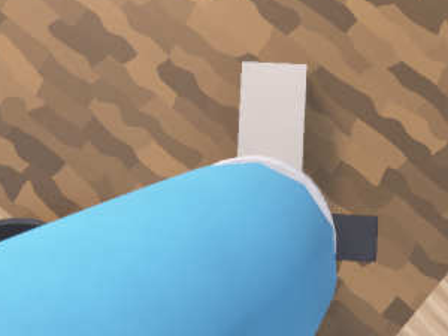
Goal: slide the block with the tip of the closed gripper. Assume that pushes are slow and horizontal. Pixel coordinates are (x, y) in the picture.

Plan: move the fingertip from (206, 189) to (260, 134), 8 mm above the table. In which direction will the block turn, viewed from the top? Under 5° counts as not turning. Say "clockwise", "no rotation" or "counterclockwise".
counterclockwise
